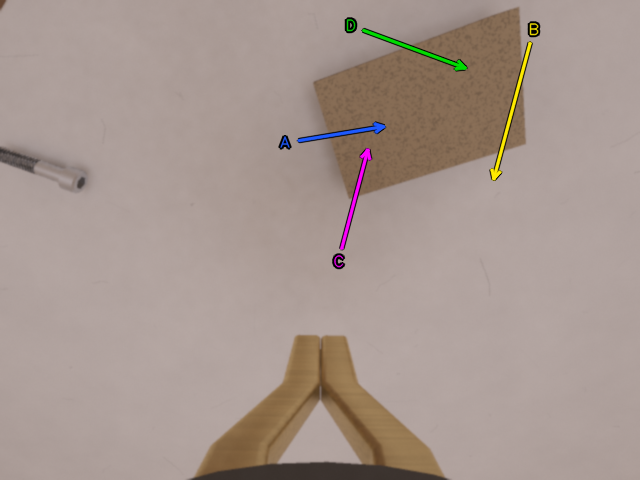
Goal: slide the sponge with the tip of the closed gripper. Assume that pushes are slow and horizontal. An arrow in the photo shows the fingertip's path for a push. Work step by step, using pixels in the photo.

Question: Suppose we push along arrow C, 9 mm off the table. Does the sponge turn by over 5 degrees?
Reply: Center of mass: [416, 111]
Path: [341, 248] to [367, 150]
Looking along the push, its line passes 20 mm left of the center of mass.
Pushing on the left turns it clockwise.
Answer: Yes.
